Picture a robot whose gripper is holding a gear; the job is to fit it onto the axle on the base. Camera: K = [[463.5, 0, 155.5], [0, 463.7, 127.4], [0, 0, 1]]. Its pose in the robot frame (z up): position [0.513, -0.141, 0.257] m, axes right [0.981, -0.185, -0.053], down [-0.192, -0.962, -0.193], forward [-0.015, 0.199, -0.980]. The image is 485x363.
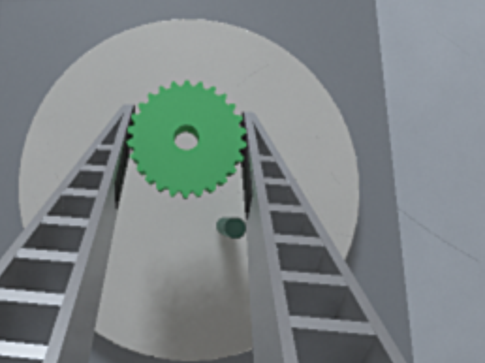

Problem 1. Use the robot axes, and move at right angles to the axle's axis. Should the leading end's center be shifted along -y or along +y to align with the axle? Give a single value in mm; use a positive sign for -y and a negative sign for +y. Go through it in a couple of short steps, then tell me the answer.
Move right ≈ 14.0 mm, along [0.98, -0.19, 0.00]
Move down in the image ≈ 23.2 mm, along [-0.19, -0.98, 0.00]
y: 14.0 × -0.19 + 23.2 × -0.98 = -25.4 mm
=> 25.4
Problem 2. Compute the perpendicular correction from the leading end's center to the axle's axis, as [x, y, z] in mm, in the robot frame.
[9.5, -25.4, 0.0]
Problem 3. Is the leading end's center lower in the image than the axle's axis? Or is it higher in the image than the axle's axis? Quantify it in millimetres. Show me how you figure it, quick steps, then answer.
Leading end at (185, 144), axle at (235, 228)
Gap along the axis ≈ 8.1 mm
Pushed straight on, it lands at (185, 148)
Its miss has a component of 79.7 px up in the image
Scale that way ≈ 3.44 px/mm
Offset = 79.7 / 3.44 = 23.2 mm
=> 23.2 mm higher
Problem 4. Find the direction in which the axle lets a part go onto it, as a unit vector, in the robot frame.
[0.00, 0.00, -1.00]
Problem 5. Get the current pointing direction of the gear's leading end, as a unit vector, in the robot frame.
[0.00, 0.00, -1.00]
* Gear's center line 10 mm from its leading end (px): (186, 138)
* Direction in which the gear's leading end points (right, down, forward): [0.05, 0.19, 0.98]
